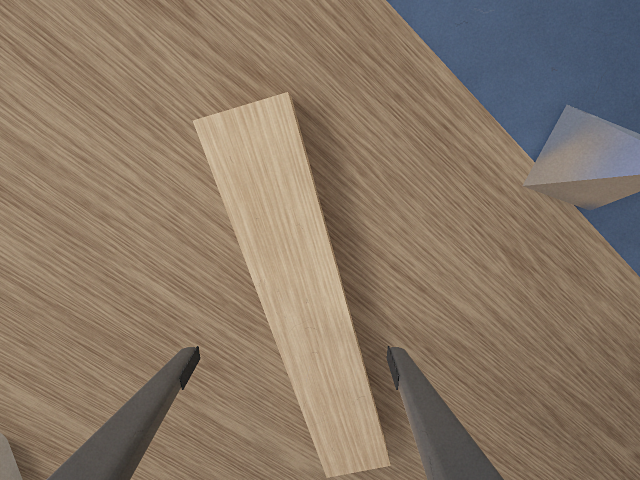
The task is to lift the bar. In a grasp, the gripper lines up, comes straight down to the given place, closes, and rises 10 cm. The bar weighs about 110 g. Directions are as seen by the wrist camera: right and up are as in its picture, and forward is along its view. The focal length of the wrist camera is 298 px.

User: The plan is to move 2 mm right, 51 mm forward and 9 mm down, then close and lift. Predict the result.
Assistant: The fingers miss it, and close on air.

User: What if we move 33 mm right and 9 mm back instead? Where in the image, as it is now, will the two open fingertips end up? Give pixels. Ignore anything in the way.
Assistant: [284, 362] and [488, 362]

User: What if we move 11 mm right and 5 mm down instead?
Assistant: [229, 365] and [416, 365]

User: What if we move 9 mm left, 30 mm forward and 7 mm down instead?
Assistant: [205, 343] and [354, 343]

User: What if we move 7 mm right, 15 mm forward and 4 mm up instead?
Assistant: [229, 329] and [394, 329]
